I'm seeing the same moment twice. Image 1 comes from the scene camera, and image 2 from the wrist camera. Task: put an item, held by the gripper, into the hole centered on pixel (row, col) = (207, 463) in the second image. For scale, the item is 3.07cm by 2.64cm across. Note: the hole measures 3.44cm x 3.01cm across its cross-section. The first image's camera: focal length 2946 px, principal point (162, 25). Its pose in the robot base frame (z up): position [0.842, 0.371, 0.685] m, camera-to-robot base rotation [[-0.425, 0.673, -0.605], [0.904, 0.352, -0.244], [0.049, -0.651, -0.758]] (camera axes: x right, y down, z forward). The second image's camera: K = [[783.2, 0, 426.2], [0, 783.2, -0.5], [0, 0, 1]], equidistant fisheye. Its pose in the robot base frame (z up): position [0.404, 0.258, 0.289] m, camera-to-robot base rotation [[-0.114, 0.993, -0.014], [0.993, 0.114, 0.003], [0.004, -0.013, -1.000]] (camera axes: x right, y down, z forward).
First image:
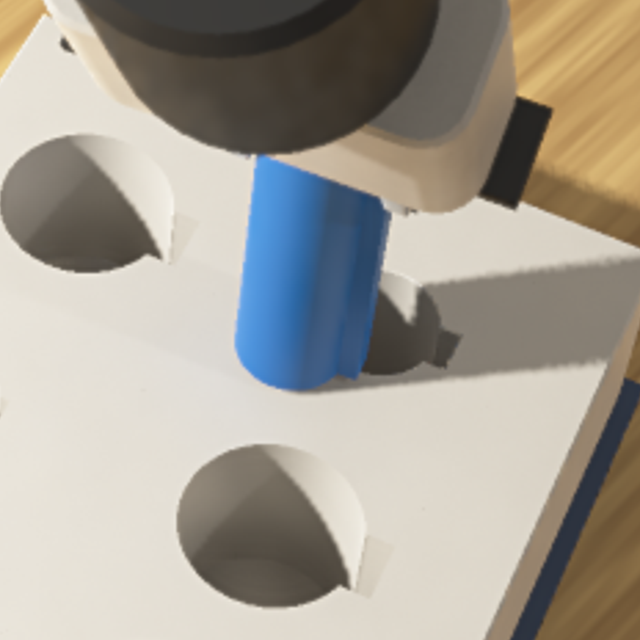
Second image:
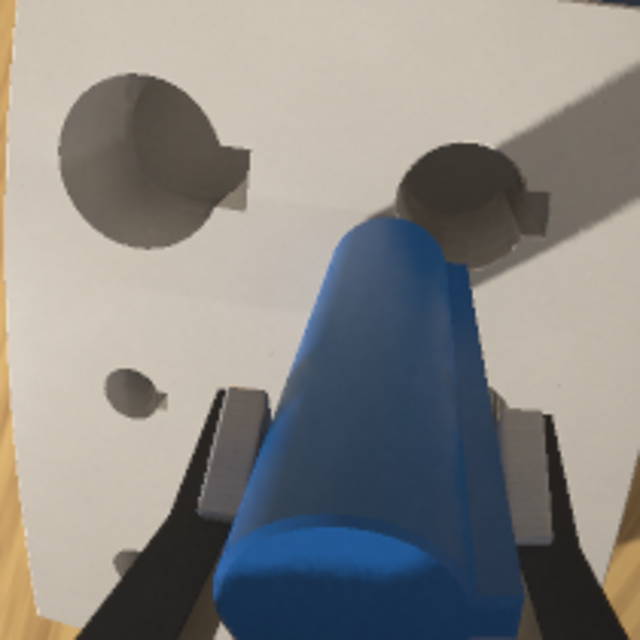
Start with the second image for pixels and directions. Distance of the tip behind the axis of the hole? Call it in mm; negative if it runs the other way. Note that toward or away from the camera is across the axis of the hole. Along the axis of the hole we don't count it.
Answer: 14.6
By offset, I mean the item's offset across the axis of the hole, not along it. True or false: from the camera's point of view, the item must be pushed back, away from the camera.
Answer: False
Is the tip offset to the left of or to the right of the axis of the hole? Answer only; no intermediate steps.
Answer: Left
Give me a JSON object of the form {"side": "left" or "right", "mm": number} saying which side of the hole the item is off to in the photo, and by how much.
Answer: {"side": "left", "mm": 17.0}
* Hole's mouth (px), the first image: (376, 320)
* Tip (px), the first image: (290, 345)
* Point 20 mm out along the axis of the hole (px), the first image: (385, 270)
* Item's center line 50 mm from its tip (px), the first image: (309, 216)
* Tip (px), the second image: (388, 271)
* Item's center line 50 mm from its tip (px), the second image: (376, 366)
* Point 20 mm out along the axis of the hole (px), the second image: (468, 232)
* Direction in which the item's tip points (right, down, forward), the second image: [0.00, 0.01, 1.00]
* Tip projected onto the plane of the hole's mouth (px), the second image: (389, 269)
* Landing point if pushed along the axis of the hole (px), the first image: (290, 348)
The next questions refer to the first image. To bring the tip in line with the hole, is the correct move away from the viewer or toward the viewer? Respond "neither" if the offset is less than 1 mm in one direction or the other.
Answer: Away
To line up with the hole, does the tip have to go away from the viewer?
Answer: Yes
